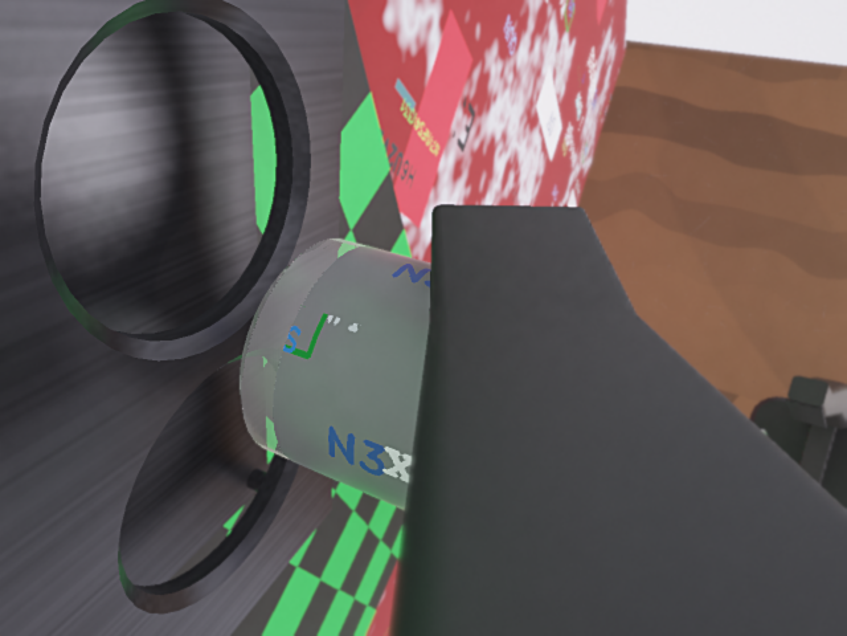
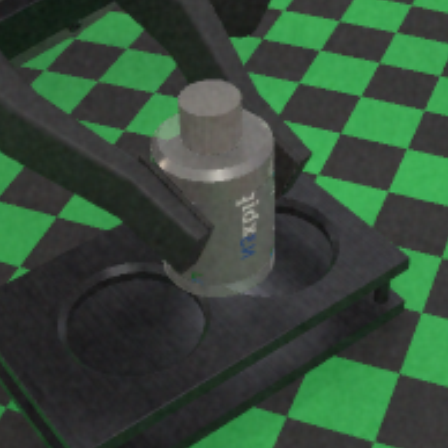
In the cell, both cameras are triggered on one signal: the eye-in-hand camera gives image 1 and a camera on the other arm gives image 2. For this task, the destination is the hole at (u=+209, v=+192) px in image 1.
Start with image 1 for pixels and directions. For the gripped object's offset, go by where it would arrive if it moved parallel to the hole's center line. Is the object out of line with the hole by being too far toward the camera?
No
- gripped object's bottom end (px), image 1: (304, 341)
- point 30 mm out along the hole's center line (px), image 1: (420, 248)
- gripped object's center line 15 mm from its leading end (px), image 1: (394, 372)
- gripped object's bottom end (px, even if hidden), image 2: (219, 261)
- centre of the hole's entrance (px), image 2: (266, 243)
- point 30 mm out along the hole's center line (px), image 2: (265, 167)
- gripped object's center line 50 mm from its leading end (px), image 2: (210, 120)
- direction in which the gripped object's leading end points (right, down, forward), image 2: [-0.05, 0.70, 0.71]
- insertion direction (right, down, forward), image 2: [-0.05, 0.70, 0.71]
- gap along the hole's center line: 10.3 mm
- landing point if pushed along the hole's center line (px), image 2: (220, 286)
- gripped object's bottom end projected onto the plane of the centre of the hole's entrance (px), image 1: (248, 321)
